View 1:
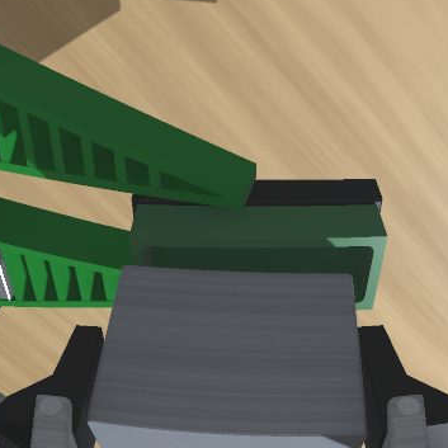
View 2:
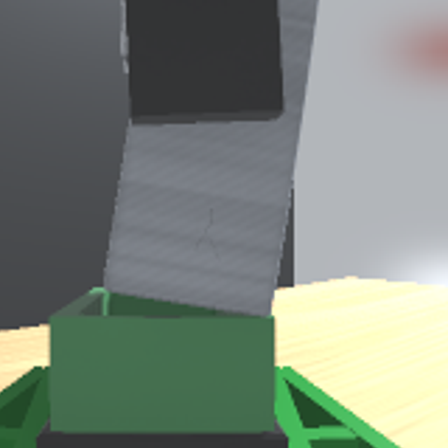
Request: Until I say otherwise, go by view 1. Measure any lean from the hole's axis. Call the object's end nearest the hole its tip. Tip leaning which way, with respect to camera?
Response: Toward the camera.
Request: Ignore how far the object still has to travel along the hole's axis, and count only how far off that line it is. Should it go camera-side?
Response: Yes.
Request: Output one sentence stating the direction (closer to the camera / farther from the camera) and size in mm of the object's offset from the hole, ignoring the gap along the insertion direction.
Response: The object is 2.7 mm farther from the camera.
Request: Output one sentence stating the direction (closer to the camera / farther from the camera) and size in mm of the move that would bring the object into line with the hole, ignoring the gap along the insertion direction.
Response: Move it 2.7 mm closer to the camera.
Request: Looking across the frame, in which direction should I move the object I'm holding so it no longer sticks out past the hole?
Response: To the right.
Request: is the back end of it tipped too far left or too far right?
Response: left
